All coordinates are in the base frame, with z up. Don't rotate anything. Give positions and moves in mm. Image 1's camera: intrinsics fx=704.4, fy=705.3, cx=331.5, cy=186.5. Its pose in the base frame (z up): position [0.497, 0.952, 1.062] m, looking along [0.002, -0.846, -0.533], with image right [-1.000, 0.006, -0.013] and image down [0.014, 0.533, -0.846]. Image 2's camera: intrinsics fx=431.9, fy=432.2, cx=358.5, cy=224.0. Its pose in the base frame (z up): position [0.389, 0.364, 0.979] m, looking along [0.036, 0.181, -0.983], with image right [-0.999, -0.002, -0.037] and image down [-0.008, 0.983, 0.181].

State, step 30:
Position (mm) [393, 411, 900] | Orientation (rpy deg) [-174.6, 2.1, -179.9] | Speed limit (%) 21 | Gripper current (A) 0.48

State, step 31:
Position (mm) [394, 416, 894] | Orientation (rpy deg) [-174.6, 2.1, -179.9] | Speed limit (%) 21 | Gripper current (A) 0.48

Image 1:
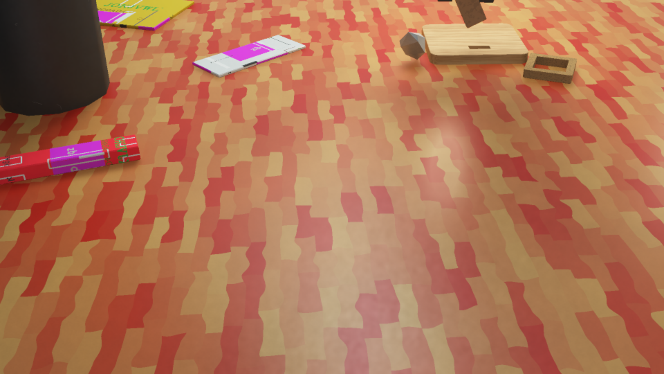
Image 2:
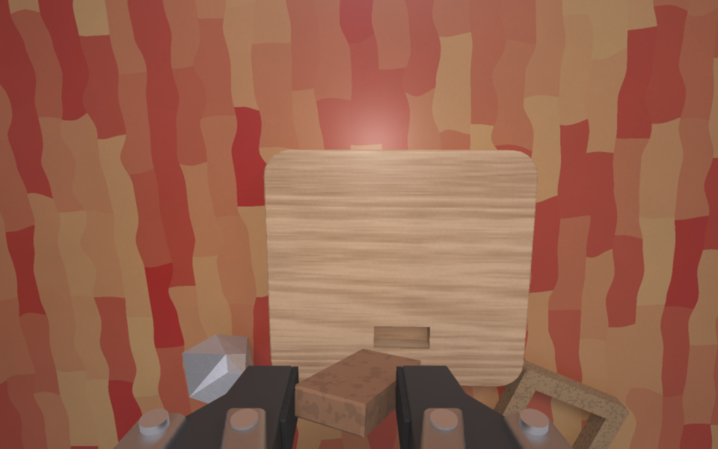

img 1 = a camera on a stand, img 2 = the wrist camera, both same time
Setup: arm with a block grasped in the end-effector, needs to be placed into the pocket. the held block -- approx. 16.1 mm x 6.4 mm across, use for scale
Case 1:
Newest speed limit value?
21%
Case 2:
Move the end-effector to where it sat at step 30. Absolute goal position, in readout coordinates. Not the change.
[393, 411, 900]
